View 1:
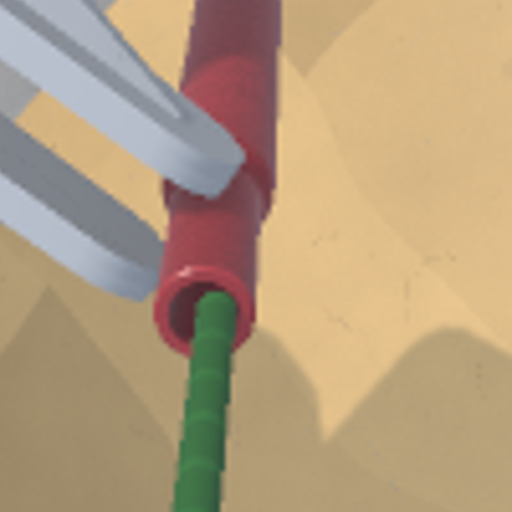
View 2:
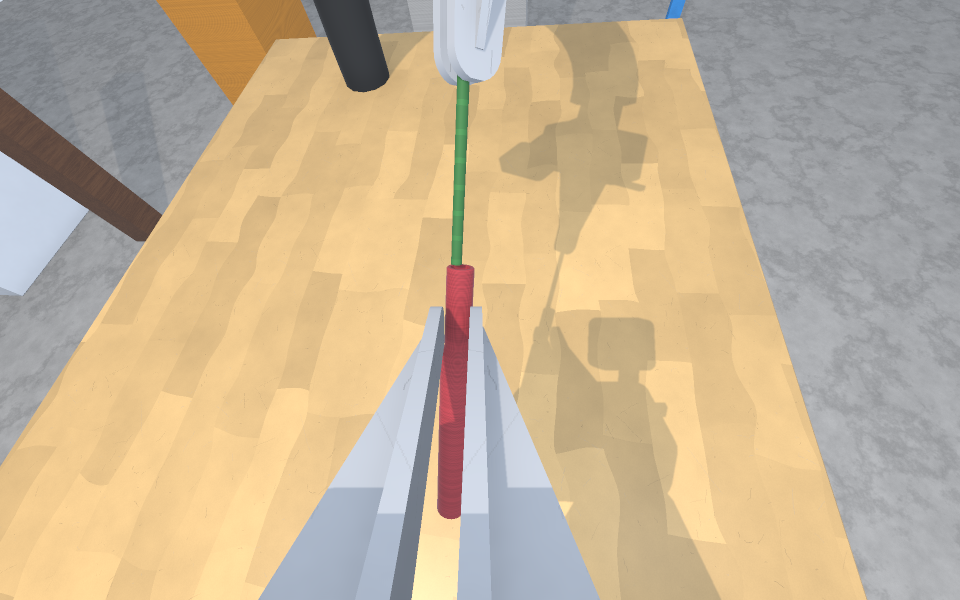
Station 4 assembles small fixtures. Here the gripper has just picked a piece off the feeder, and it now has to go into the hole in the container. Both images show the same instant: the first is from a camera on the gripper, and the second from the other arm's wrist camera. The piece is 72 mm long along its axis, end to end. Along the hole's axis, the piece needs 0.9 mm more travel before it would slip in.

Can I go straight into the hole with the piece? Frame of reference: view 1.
Yes. It's lined up and straight, so push it straight in.
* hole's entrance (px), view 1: (204, 315)
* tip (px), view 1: (216, 309)
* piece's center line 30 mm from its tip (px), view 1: (202, 449)
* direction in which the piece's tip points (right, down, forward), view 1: [0.02, -0.53, 0.85]
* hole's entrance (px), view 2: (460, 267)
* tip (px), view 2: (456, 264)
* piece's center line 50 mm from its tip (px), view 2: (462, 114)
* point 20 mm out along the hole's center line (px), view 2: (462, 211)
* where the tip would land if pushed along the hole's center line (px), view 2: (456, 266)
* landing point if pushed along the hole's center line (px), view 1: (217, 306)
